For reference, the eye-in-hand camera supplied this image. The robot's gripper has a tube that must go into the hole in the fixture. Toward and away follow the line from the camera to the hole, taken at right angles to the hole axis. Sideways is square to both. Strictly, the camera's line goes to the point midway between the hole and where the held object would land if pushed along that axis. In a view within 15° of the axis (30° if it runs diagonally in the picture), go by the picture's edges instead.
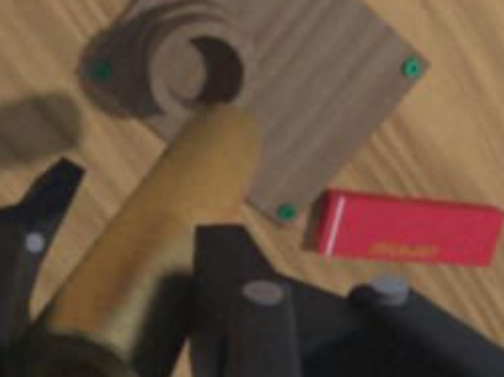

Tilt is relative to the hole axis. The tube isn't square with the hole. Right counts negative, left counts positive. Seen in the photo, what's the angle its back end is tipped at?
16°

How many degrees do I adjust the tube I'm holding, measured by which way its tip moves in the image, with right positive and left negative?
-16°

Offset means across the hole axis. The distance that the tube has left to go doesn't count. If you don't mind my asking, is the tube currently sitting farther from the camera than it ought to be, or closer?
farther

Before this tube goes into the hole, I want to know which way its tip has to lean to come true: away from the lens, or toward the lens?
Toward the lens
